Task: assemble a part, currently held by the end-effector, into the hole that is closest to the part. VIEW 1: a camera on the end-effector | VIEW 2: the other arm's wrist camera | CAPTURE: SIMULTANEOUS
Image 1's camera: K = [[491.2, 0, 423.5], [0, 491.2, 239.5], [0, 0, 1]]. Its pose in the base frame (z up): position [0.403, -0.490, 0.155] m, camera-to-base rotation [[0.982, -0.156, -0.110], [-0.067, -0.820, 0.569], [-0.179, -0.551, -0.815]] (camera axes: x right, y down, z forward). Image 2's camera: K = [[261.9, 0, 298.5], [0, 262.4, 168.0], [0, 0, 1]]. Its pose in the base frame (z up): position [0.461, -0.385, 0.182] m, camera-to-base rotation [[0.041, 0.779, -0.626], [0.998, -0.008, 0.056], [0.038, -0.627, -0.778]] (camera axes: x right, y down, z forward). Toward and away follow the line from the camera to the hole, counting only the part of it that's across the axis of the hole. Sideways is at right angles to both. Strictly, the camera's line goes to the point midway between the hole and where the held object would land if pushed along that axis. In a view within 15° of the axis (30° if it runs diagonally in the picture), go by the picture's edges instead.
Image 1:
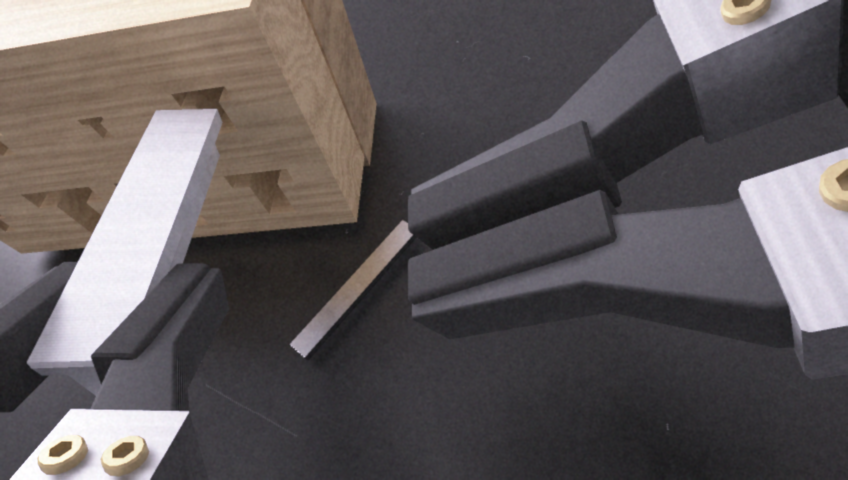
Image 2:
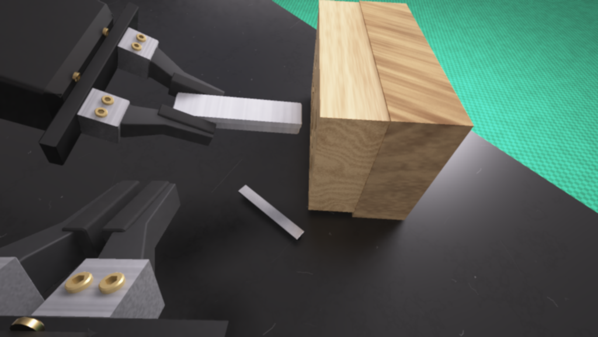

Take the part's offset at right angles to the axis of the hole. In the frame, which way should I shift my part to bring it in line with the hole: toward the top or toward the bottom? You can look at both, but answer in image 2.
bottom
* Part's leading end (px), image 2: (300, 121)
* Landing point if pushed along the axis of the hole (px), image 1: (207, 108)

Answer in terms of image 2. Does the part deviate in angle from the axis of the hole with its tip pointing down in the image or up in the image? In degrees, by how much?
1 degree down

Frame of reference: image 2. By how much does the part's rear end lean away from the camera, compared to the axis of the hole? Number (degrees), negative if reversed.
-6

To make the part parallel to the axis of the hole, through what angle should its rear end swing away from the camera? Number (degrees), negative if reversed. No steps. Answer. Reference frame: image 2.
6
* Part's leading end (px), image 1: (198, 132)
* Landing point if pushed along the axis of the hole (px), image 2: (315, 122)
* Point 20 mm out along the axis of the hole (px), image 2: (286, 123)

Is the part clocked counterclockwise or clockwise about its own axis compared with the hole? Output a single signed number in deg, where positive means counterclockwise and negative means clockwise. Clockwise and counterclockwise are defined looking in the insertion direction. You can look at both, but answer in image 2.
-10
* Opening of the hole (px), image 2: (315, 125)
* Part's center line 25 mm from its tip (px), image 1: (174, 190)
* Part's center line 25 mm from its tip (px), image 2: (263, 118)
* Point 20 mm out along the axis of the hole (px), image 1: (195, 159)
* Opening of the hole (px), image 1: (212, 112)
